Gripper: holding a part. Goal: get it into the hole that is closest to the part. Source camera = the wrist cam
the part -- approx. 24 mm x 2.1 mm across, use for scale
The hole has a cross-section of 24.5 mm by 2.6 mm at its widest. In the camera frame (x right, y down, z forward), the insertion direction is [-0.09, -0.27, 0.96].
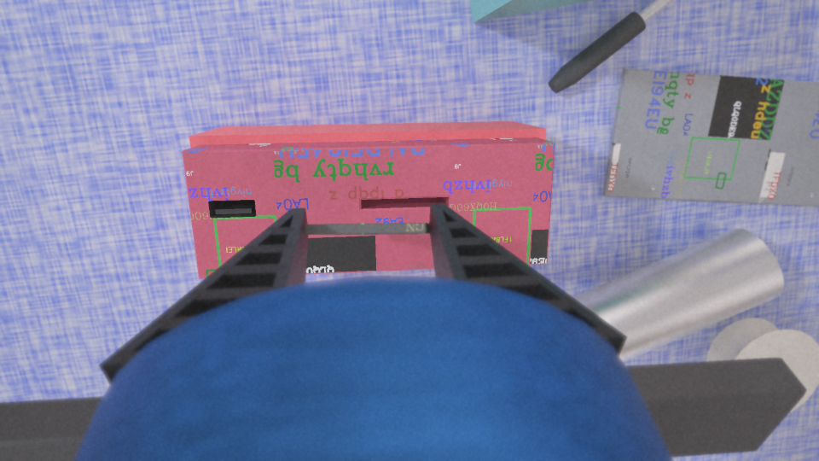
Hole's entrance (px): (405, 203)
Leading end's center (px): (388, 230)
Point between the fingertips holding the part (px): (368, 217)
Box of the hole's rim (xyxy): [360, 197, 449, 209]
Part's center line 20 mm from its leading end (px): (374, 229)
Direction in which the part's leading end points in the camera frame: [0.11, 0.01, 0.99]
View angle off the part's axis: 8 degrees
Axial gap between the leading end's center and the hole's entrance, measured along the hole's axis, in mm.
Hard to tell when looking along the axis: probably 5 to 20 mm. A side view would settle it.
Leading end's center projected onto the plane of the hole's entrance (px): (386, 218)
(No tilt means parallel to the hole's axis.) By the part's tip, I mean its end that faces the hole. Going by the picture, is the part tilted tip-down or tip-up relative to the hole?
tip-down
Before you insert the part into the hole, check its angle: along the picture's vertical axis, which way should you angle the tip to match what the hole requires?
Up
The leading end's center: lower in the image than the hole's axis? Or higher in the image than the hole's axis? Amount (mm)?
4 mm lower
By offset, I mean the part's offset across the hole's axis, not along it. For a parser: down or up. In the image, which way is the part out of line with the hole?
down
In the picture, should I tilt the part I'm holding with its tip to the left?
Yes
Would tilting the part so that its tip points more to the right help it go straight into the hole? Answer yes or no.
no
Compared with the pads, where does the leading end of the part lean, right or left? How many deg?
10 degrees right
